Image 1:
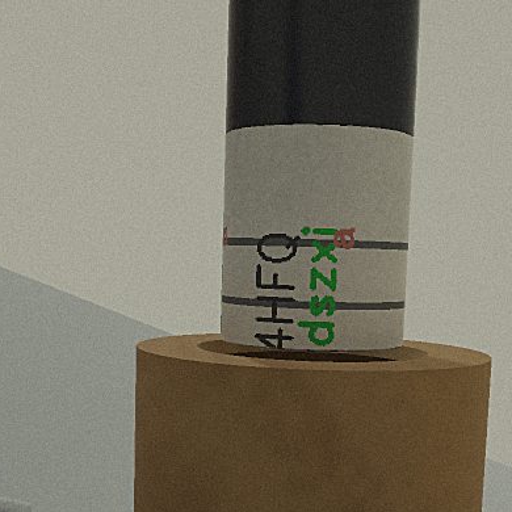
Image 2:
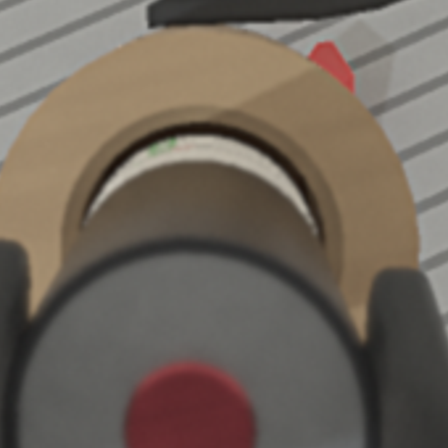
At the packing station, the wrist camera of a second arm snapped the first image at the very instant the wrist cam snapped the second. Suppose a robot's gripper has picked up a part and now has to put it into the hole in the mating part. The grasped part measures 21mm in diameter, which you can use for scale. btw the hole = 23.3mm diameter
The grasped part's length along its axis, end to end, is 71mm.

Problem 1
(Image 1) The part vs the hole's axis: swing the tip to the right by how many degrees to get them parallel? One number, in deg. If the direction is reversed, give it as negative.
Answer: 0.0
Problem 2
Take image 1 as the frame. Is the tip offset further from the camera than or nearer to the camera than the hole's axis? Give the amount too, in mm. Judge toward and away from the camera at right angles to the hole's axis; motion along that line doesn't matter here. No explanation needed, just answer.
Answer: 0.1 mm further
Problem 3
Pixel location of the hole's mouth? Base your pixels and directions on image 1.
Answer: (311, 348)
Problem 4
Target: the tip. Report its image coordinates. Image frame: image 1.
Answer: (310, 343)
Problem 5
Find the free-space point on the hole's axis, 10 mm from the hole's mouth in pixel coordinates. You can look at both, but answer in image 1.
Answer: (314, 261)
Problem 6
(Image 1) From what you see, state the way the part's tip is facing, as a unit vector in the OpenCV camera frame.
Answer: [-0.03, 0.99, 0.14]
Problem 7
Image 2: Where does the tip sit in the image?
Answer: (200, 249)
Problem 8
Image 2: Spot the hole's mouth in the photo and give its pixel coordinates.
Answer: (201, 247)
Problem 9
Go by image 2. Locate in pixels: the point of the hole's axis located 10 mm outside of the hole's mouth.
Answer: (200, 263)
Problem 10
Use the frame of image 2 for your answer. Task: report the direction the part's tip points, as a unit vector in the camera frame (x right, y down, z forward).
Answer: [0.09, 0.03, 1.00]
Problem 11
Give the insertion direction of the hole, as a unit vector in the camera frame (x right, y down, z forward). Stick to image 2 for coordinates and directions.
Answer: [0.09, 0.03, 1.00]
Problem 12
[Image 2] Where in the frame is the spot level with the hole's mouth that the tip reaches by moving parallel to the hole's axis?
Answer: (200, 248)
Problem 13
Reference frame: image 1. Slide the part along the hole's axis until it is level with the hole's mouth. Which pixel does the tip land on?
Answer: (310, 348)
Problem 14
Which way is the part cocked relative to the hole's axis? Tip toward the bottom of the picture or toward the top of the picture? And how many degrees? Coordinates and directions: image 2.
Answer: 0.0°
